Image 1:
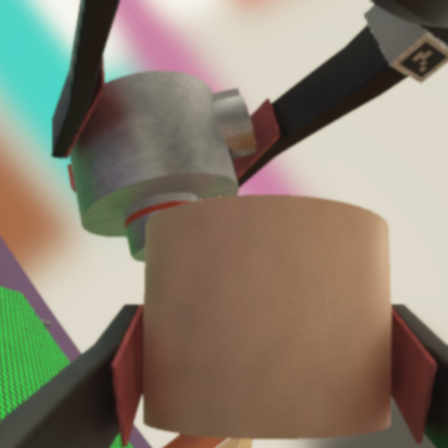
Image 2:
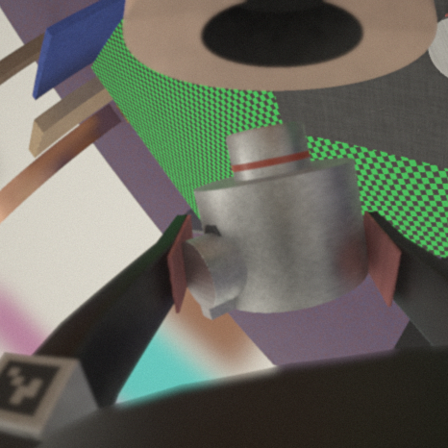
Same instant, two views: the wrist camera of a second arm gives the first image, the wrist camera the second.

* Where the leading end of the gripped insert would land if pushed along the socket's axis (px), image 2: [263, 114]
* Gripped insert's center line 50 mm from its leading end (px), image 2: [290, 261]
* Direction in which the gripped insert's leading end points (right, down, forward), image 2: [-0.20, -0.95, -0.25]

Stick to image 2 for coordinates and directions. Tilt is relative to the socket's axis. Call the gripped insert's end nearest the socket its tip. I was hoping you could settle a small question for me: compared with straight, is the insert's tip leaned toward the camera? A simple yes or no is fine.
Yes

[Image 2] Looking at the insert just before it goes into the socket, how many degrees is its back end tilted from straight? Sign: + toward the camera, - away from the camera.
-10°
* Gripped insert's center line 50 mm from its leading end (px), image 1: [142, 128]

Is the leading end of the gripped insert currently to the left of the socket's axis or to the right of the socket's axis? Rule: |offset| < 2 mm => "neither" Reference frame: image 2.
Left

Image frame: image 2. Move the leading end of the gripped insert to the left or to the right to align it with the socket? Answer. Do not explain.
Right
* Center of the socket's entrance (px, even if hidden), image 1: [272, 229]
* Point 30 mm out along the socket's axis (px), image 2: [287, 187]
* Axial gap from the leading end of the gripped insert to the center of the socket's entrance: 5.2 mm
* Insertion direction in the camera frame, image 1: [-0.01, 1.00, -0.01]

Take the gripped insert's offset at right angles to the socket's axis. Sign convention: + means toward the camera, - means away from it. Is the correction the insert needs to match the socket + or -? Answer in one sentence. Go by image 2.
The correction is +.

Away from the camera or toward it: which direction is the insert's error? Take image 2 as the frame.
Away from the camera.
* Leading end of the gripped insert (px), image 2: [264, 128]
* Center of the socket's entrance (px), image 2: [282, 38]

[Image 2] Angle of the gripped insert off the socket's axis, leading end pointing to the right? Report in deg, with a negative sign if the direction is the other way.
-10

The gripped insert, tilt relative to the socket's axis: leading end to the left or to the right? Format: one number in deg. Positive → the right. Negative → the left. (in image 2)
-10
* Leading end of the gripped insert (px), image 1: [170, 250]
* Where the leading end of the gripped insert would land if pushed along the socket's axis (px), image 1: [169, 264]

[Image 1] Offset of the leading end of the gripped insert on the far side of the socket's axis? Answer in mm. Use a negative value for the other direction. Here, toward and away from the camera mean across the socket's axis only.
52.2

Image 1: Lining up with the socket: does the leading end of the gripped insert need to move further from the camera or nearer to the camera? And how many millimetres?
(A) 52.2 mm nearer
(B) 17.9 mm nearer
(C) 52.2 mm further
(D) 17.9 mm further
A
